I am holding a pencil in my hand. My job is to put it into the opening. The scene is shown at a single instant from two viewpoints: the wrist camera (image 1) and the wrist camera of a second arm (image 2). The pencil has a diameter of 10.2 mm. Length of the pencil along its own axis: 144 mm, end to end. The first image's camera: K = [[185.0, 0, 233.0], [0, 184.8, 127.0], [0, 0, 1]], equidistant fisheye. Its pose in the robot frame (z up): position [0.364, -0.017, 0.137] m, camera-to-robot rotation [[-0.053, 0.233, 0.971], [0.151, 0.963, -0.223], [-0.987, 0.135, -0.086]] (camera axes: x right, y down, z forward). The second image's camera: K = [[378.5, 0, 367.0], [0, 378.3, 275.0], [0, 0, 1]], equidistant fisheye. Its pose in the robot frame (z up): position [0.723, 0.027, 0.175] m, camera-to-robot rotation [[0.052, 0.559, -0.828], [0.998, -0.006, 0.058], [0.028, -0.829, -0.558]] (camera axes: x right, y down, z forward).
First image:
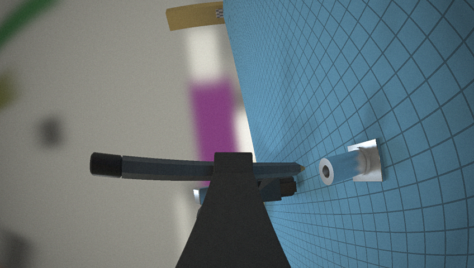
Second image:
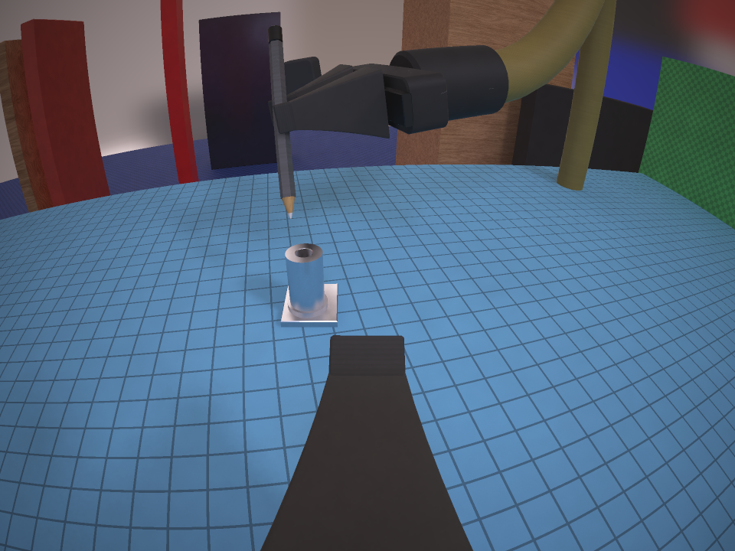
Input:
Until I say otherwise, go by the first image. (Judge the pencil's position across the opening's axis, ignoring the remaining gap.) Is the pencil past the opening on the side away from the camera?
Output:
No
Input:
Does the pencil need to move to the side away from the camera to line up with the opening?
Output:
Yes
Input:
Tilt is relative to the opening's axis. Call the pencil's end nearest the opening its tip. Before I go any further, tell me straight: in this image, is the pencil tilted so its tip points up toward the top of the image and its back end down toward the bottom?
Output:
No
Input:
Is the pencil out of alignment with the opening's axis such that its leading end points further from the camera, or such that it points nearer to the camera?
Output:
further
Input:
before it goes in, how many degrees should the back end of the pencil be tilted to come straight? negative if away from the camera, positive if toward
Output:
-31.8°
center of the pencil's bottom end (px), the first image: (305, 168)
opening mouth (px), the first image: (325, 171)
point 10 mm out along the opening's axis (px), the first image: (316, 174)
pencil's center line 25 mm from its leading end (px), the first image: (286, 169)
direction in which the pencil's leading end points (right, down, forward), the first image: [0.83, 0.12, 0.55]
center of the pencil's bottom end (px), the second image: (290, 218)
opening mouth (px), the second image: (303, 252)
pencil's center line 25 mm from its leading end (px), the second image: (286, 180)
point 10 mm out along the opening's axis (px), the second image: (302, 239)
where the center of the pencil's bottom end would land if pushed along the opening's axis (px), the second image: (293, 248)
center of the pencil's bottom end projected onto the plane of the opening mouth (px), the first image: (327, 162)
